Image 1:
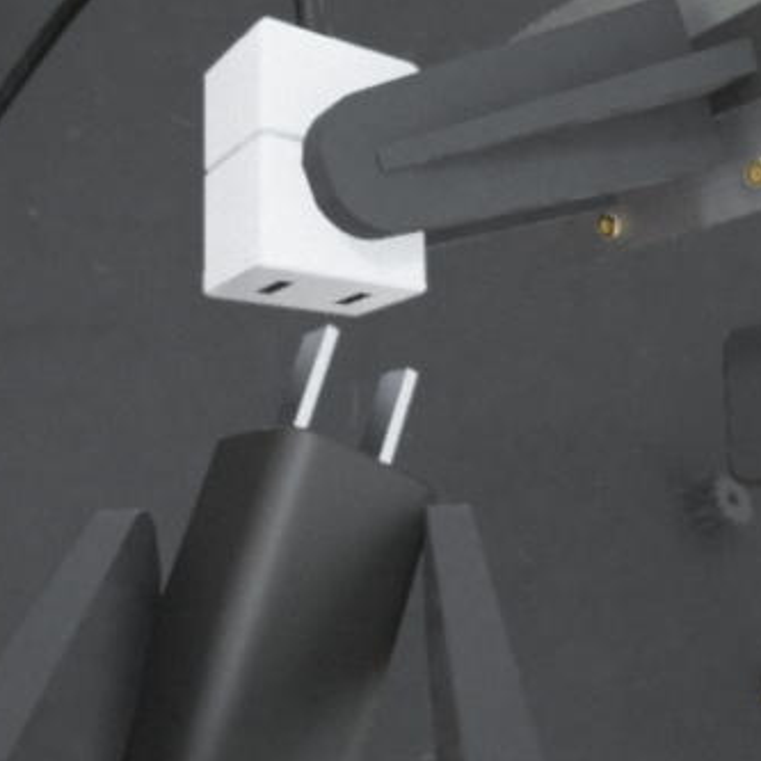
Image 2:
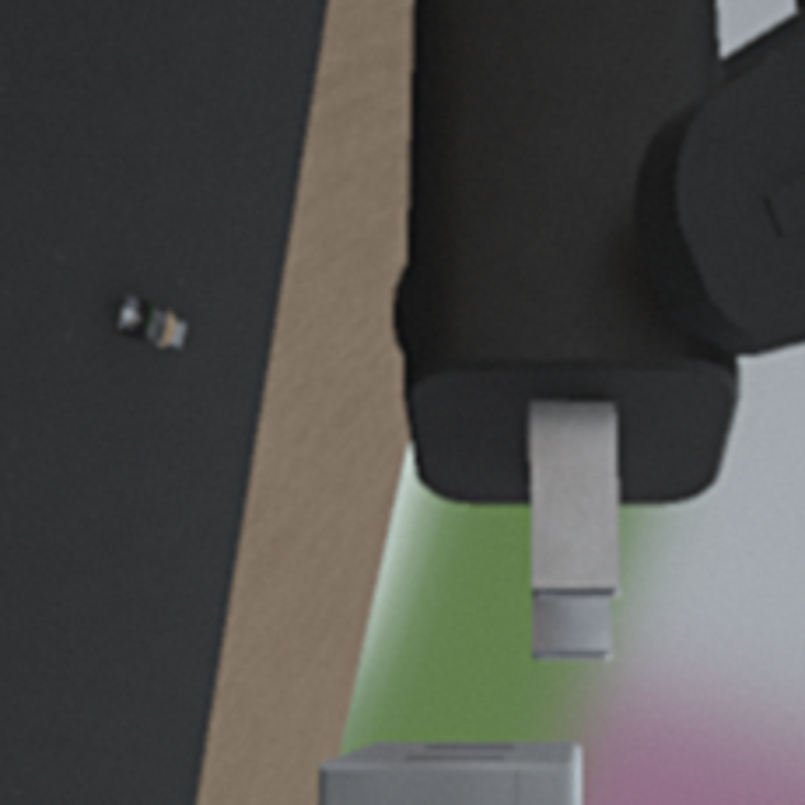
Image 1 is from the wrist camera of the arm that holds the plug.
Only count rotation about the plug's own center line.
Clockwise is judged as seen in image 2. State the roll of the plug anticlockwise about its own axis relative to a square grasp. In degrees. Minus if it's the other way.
34
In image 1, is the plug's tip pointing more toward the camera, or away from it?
Away
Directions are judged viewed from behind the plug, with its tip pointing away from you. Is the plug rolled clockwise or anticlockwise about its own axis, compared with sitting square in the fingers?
Clockwise
